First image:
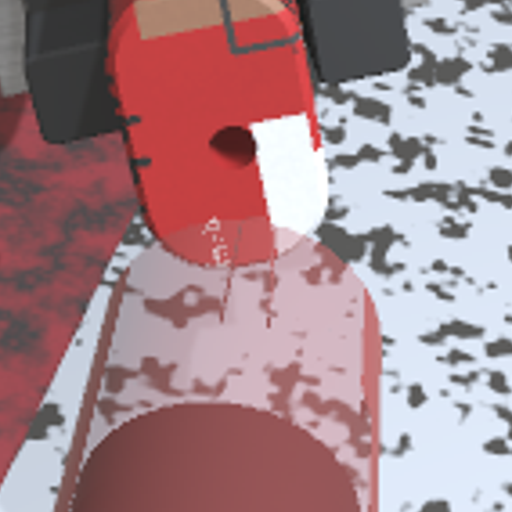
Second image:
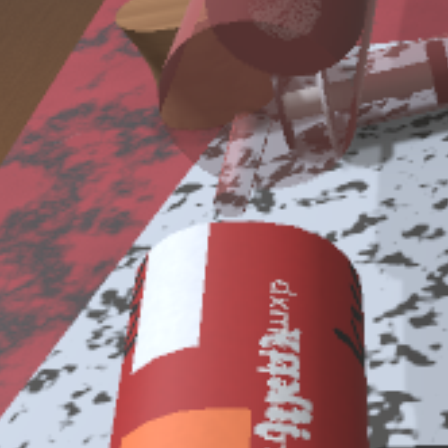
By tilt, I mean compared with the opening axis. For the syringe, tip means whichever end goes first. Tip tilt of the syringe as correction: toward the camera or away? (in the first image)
As correction, the tip should be tilted 3° away from the camera.

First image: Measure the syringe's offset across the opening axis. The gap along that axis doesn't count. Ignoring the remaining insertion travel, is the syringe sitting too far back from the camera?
No.

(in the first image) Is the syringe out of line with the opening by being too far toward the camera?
Yes

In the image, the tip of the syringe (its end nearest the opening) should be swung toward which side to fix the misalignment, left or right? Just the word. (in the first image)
left

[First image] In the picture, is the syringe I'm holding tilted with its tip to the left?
No

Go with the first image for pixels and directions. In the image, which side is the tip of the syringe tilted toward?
Right

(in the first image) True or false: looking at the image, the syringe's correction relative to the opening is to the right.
False

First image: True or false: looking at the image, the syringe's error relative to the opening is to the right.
True

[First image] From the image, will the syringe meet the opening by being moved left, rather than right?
Yes
